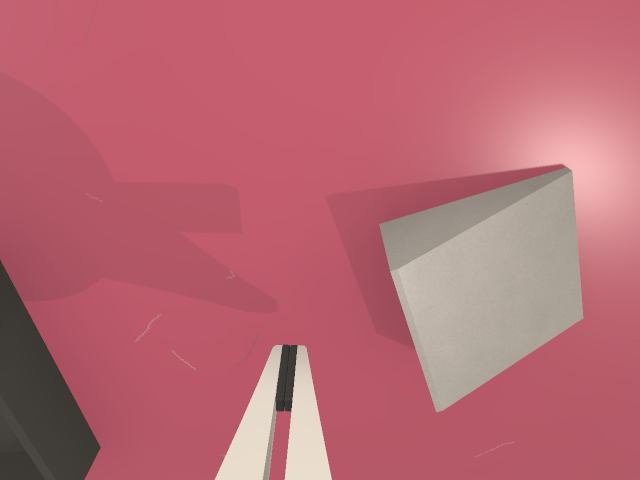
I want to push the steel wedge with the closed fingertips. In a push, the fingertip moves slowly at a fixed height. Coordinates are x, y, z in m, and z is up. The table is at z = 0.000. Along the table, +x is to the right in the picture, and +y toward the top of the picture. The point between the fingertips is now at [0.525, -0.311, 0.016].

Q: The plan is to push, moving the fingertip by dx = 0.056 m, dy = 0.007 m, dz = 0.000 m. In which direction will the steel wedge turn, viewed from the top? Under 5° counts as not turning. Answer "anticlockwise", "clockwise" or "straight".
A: anticlockwise

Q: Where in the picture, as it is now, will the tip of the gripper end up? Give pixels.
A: [466, 335]

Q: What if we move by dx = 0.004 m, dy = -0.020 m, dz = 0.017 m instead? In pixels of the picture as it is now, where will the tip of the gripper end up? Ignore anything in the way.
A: [299, 436]

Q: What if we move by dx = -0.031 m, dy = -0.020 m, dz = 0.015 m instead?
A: [192, 430]

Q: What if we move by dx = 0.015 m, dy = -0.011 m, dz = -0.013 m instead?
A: [335, 347]
